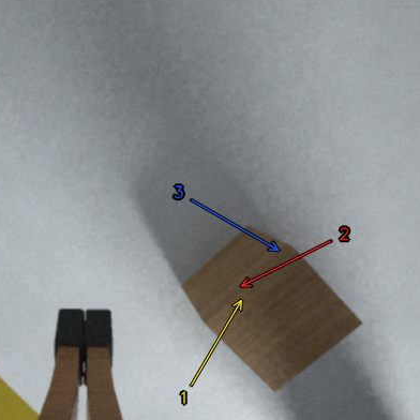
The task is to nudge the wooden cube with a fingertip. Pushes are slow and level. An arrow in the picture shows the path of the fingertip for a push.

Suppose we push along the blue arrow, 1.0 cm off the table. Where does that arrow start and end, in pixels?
From [191, 199] to [278, 250]

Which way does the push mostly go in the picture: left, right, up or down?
right

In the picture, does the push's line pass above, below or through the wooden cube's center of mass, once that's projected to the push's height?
Above it

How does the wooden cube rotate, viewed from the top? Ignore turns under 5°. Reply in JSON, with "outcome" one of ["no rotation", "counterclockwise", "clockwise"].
{"outcome": "clockwise"}
